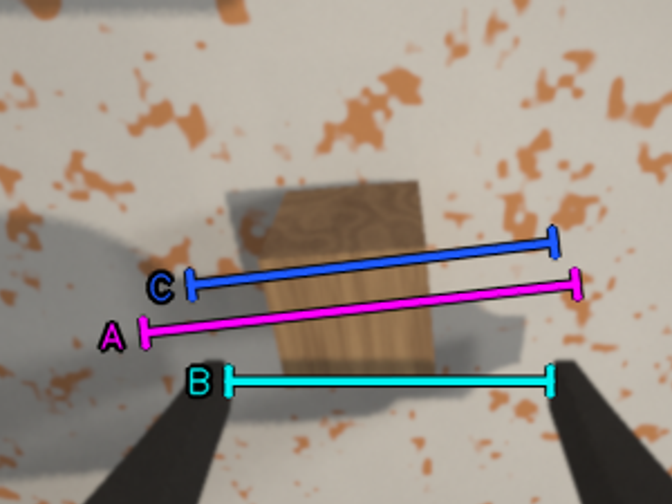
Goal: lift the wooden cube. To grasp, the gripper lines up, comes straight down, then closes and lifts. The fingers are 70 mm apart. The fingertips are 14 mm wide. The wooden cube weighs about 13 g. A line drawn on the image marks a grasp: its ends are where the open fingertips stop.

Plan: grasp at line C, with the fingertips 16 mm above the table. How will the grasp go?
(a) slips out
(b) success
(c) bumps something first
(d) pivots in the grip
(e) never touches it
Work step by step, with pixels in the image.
Open fingertips: (190, 285) and (553, 242)
Way in: clear.
The fingers overlap it by 12 mm from their tips.
Width at the pads: 28 mm
Once gripped, the pads press on it head-on.
Weight: about 13 g
Center of mass: (356, 278), 4 mm horizontally from the middle of where it's gripped
The pads can hold that.
Answer: b
